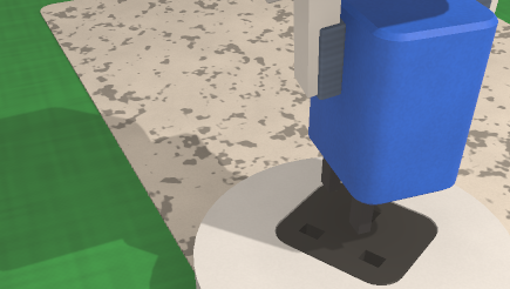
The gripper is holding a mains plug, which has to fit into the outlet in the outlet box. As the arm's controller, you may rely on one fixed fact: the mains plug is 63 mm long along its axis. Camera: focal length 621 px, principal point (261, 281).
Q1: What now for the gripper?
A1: Twist the mains plug 35 degrees anticlockwise, as seen from its back end. Move the mains plug 3.4 mm to the left and 4.3 mm nearer to the camera. Then guide it straight in.
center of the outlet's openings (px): (356, 228)
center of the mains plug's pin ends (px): (371, 200)
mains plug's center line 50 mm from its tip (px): (395, 46)
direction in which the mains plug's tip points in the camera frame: [0.00, 0.71, 0.71]
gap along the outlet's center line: 8.8 mm
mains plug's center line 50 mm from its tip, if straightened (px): (395, 46)
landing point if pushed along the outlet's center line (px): (368, 222)
